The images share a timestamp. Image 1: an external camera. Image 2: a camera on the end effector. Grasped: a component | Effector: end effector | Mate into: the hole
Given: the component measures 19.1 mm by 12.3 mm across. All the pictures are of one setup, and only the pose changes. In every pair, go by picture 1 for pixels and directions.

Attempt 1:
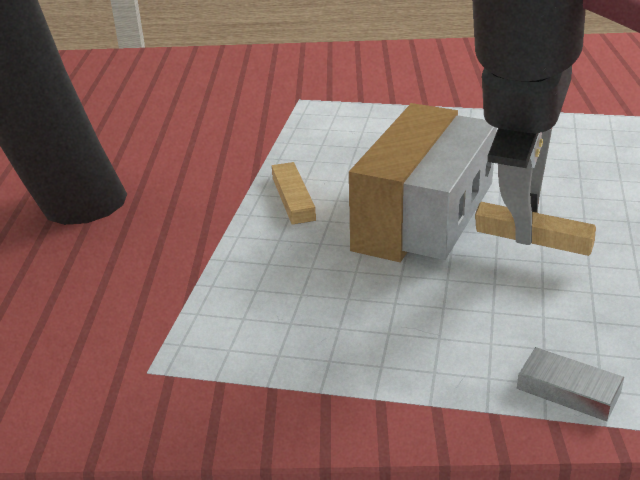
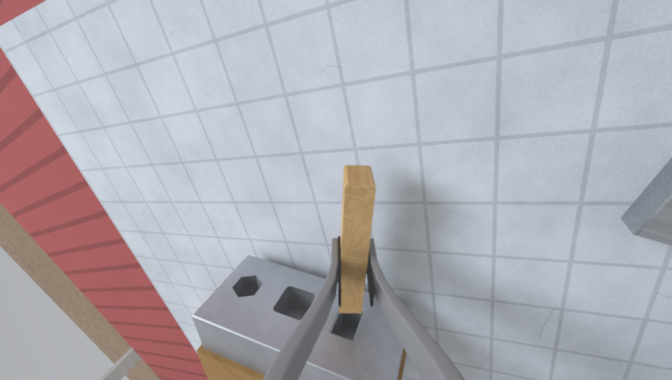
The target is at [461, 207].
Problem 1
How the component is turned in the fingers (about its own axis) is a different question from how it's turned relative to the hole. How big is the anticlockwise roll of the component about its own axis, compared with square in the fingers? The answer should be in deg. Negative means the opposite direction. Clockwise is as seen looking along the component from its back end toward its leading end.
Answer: 0
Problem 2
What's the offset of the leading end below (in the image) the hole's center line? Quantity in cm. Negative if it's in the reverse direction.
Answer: 0.37
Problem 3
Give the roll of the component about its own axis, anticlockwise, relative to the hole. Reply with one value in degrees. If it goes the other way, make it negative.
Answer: 21
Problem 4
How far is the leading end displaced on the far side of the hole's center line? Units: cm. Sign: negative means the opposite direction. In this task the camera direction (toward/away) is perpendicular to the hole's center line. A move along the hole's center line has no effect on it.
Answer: 0.36
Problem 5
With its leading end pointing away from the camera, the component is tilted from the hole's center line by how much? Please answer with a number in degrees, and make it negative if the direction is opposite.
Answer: 1
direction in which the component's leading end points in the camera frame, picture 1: [-0.90, -0.22, 0.38]

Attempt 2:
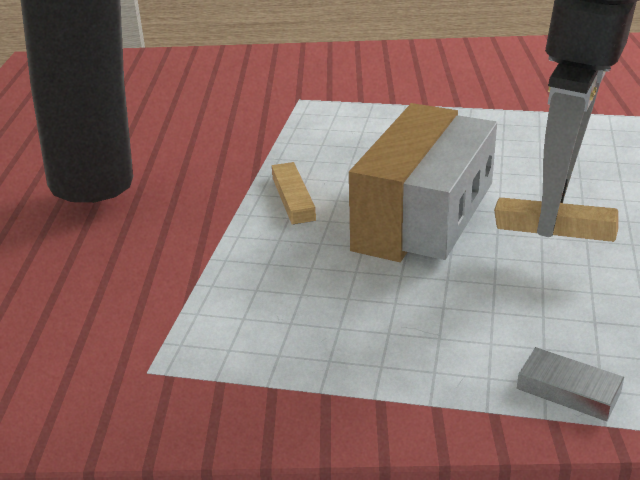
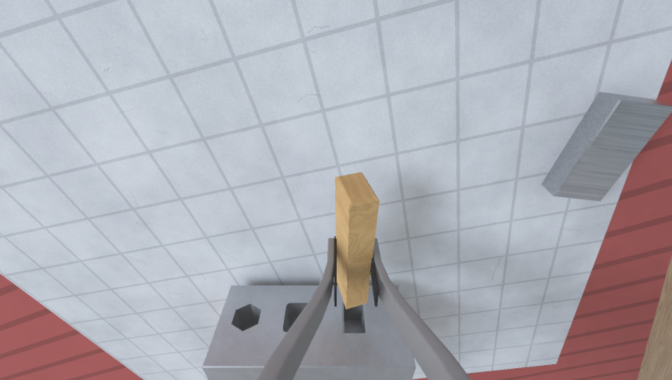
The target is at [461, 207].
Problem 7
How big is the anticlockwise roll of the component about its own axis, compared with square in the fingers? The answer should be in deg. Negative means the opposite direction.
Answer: 17
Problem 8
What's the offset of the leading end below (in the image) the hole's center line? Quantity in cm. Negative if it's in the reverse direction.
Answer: -0.12
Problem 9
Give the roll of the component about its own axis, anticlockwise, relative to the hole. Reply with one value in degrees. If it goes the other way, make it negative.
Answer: 17
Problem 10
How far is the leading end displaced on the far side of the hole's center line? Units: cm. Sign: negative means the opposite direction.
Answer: 0.23
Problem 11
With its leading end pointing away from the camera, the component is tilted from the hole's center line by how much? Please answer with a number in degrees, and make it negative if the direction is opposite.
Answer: 3
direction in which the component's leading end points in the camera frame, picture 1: [-0.90, -0.12, 0.42]

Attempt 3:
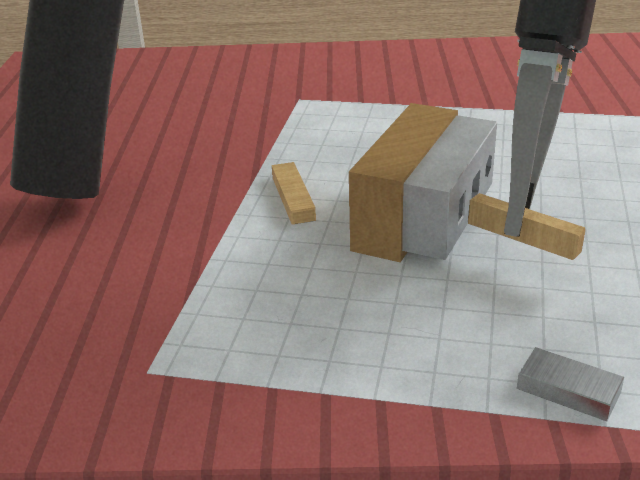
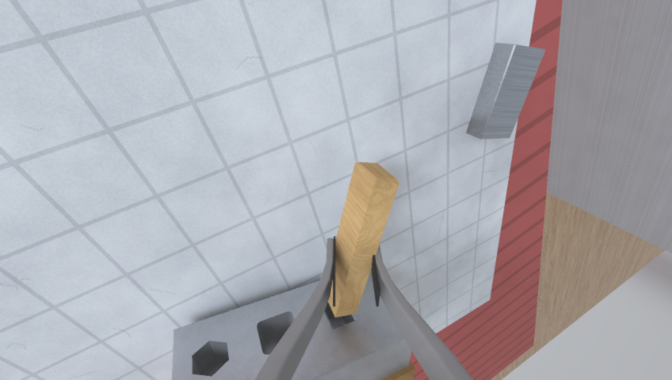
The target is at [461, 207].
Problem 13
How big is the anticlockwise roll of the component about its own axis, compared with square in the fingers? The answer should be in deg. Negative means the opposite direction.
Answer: 22
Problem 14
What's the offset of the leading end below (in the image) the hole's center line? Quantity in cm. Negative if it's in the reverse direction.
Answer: -0.14
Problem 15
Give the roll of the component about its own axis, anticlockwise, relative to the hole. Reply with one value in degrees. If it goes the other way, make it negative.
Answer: -3
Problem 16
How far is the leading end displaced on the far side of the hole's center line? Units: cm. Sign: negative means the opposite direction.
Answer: -0.11
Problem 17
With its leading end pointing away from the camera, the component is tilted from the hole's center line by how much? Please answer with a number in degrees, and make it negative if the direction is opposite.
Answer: 11
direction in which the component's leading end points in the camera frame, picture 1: [-0.78, -0.32, 0.53]

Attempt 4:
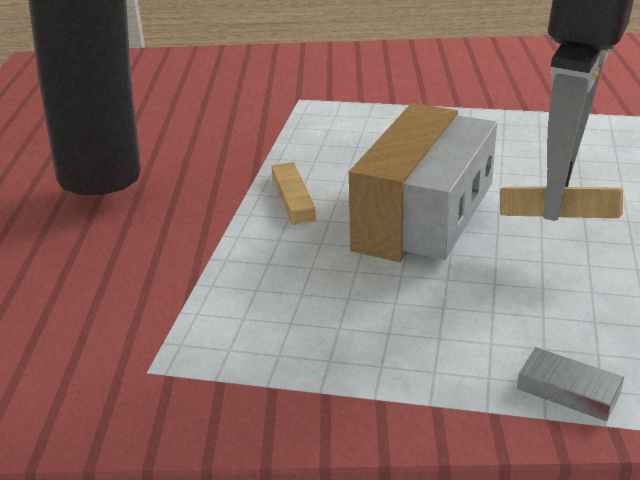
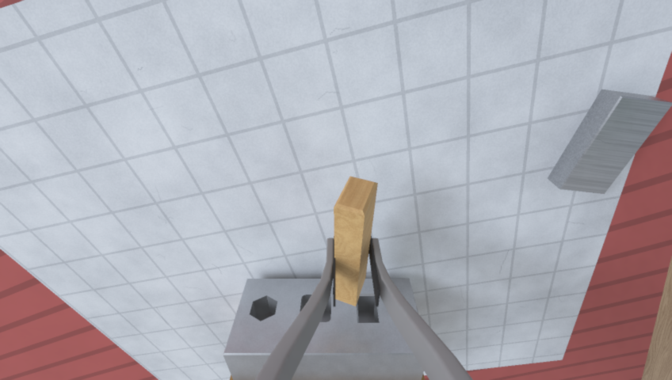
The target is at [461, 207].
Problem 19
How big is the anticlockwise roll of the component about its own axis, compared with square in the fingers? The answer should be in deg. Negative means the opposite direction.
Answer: -21
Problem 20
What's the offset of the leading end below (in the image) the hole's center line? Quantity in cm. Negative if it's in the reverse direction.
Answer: -1.02
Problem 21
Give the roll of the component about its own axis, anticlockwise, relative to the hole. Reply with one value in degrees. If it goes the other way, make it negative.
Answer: -21
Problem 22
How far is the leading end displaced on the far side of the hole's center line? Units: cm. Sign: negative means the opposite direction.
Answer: 0.76
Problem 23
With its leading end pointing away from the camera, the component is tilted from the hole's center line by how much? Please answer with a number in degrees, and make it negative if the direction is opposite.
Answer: 5
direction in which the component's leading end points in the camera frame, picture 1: [-0.88, -0.04, 0.47]

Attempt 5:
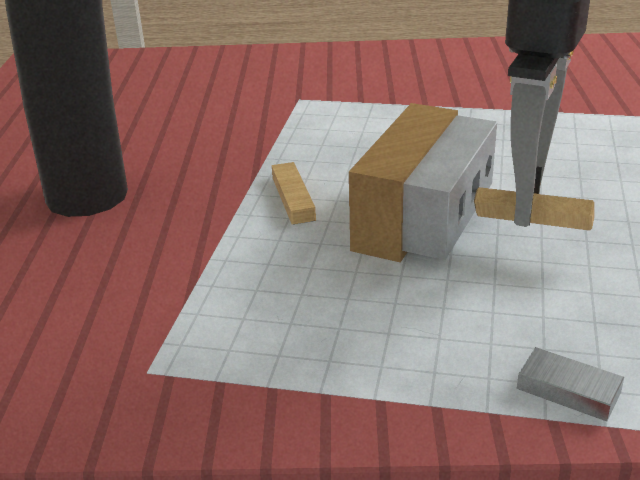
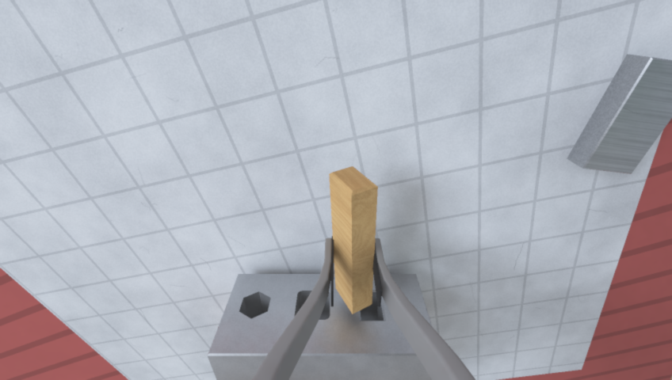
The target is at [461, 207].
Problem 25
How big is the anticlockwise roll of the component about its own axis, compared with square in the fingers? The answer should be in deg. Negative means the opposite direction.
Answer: 28
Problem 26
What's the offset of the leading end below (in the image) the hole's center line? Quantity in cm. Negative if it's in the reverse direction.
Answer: -0.63
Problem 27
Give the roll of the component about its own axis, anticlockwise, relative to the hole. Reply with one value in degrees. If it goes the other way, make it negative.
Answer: 28
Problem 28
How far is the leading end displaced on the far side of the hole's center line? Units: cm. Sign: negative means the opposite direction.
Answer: 0.84
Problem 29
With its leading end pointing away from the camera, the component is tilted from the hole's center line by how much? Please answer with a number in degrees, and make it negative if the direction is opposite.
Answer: 0
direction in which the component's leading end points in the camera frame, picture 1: [-0.92, -0.14, 0.38]
